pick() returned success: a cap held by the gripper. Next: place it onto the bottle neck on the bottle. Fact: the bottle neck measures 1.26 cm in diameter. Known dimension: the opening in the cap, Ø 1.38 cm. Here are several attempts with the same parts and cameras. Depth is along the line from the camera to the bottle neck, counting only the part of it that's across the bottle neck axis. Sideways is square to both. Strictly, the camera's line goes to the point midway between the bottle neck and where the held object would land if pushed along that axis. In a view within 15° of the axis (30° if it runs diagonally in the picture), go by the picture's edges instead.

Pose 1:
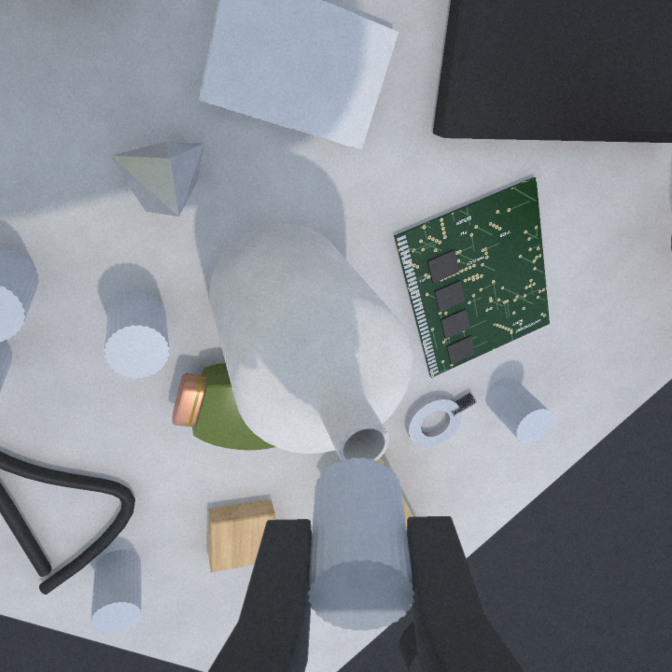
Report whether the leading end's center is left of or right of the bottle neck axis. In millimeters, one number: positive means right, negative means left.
-5.7
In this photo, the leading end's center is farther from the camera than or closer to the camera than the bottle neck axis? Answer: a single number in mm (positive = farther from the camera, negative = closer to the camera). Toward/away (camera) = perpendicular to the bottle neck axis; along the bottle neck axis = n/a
0.6
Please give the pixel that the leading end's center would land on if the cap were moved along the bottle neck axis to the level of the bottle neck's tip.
(343, 459)

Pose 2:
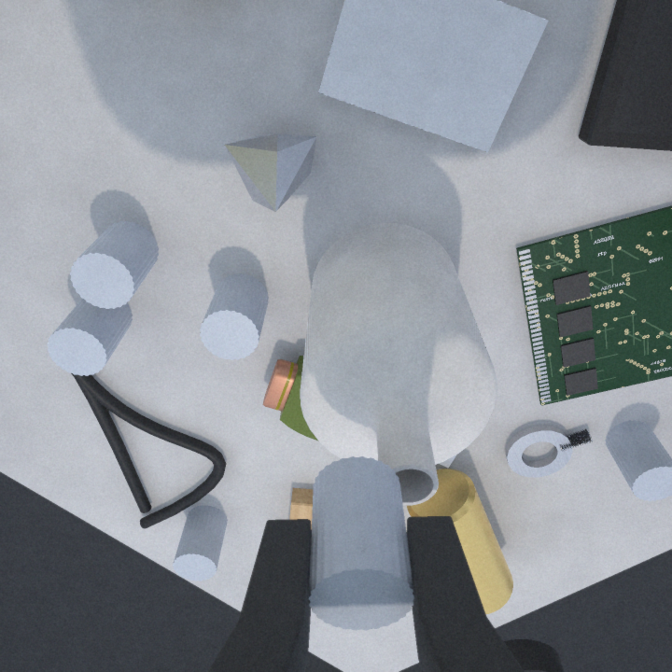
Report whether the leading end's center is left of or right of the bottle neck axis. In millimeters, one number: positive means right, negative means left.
-11.3
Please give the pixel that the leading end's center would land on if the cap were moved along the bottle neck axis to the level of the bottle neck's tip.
(356, 486)

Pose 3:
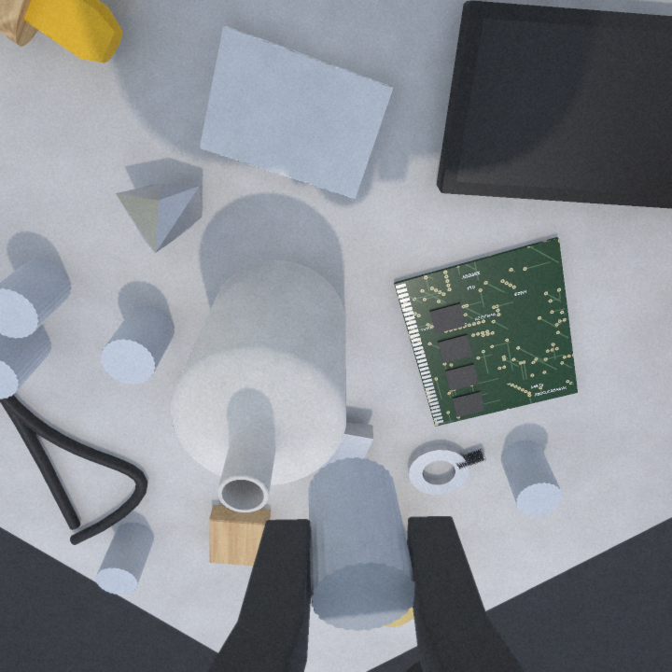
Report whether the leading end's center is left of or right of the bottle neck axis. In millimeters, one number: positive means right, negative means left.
24.7
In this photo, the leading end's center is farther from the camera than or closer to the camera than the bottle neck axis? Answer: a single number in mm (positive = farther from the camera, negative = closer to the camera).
-16.4
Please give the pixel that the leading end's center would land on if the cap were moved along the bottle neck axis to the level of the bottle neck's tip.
(350, 453)

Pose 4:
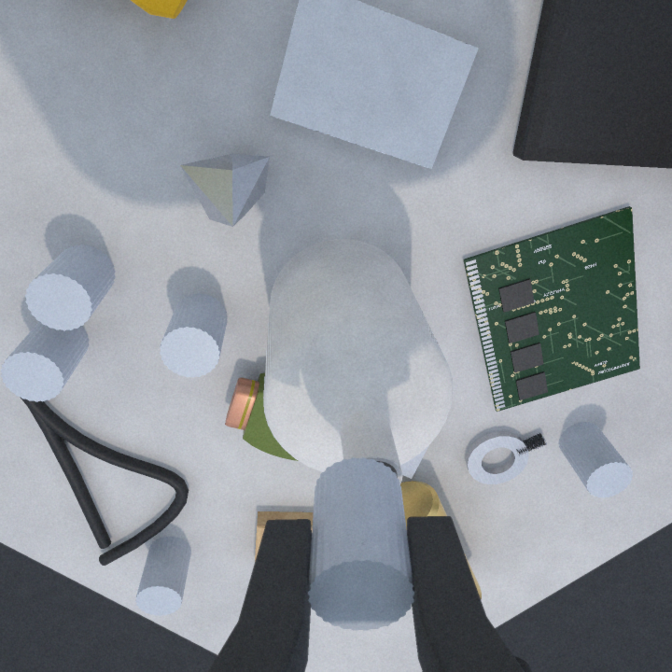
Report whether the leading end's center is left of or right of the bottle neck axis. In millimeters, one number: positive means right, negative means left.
-4.1
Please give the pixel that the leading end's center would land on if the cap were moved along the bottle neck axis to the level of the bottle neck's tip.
(356, 480)

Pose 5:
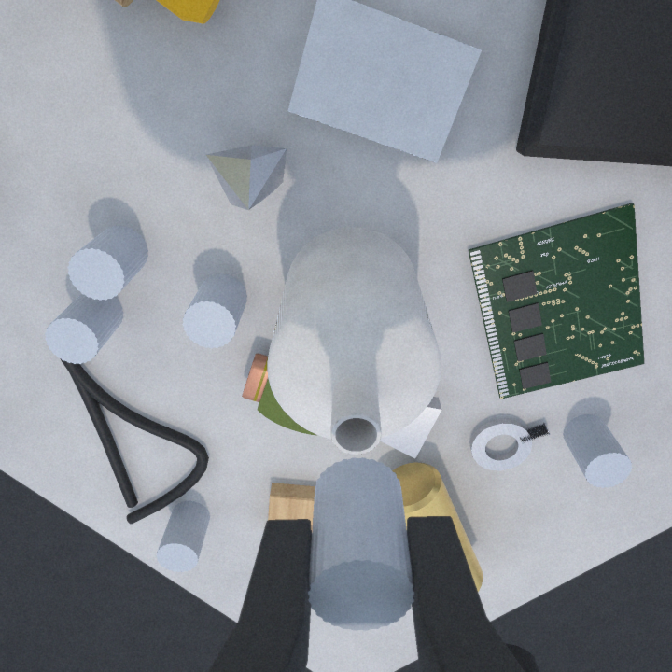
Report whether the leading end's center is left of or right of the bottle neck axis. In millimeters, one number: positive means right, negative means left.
0.0
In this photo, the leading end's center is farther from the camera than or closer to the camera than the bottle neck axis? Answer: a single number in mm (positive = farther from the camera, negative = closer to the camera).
0.0
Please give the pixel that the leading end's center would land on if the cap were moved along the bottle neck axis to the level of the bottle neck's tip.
(356, 435)

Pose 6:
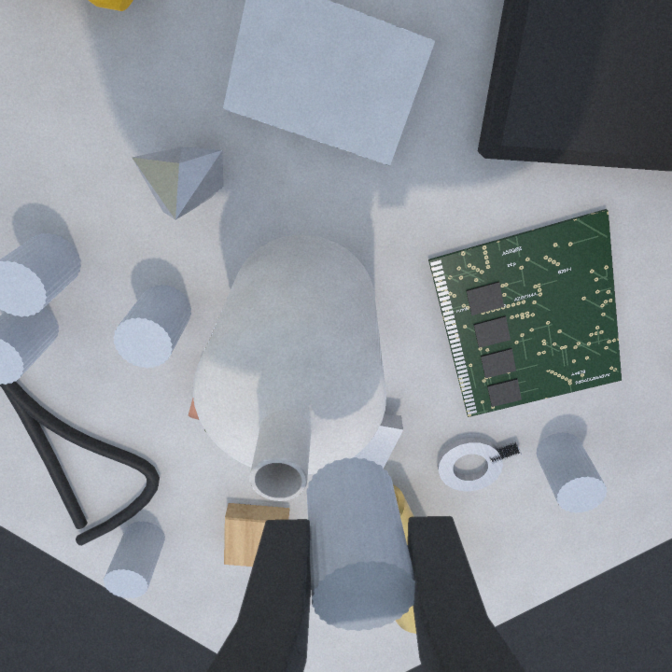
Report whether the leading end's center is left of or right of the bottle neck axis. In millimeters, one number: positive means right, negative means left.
15.6
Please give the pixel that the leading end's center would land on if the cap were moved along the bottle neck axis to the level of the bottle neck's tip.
(349, 483)

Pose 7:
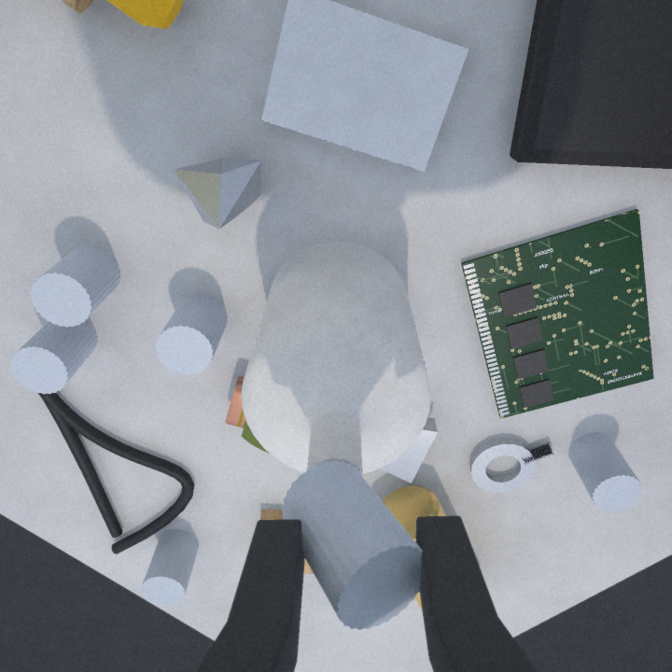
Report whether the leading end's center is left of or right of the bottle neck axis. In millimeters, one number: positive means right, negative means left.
-2.5
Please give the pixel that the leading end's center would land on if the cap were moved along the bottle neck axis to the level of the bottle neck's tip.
(323, 479)

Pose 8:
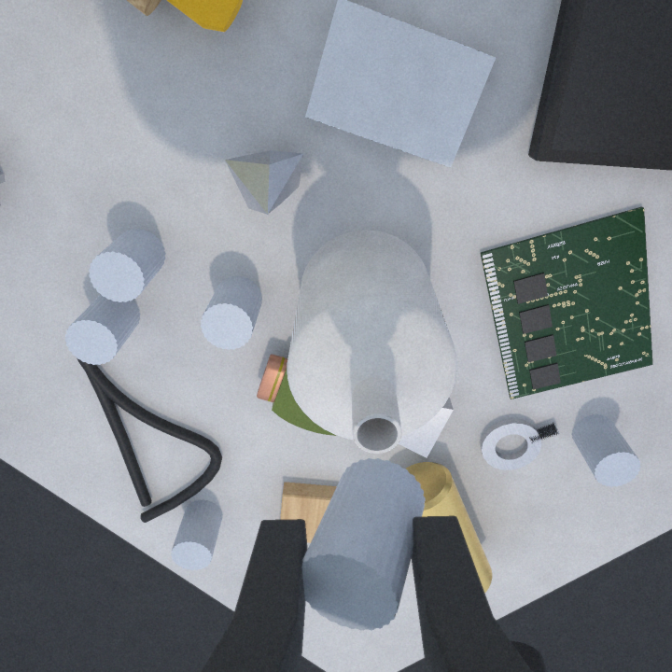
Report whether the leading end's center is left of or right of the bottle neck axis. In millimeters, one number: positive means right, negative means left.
-0.1
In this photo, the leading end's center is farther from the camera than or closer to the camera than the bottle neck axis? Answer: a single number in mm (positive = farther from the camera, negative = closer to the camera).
-2.1
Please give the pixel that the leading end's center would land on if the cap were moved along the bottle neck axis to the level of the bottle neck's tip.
(376, 428)
